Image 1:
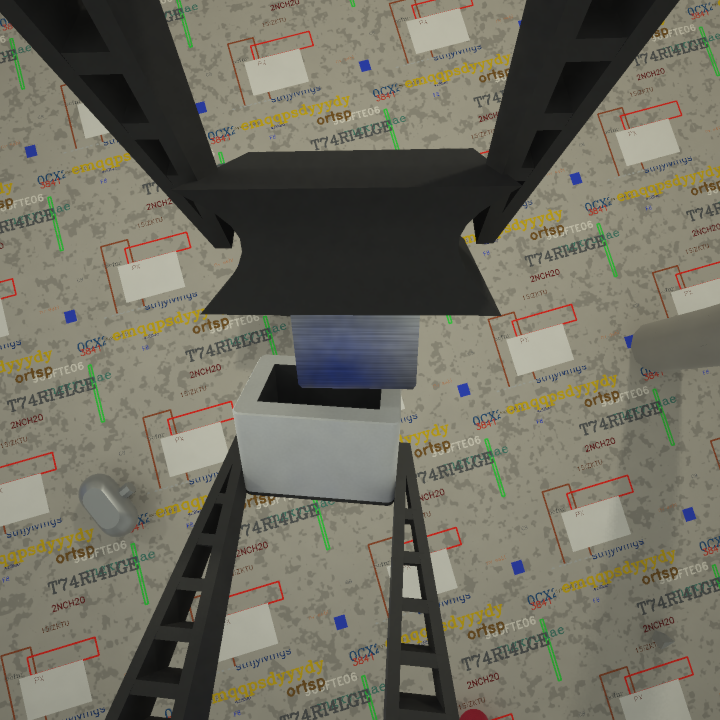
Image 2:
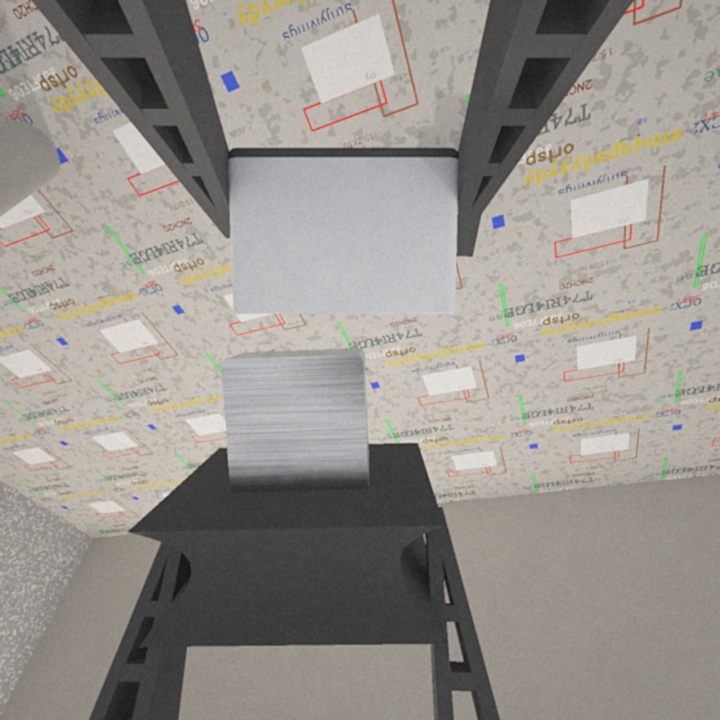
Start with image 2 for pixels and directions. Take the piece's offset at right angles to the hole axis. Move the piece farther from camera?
Yes
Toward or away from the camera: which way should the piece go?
Away from the camera
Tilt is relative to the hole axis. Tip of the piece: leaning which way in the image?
Left
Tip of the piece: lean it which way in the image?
Right
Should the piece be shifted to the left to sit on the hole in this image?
No
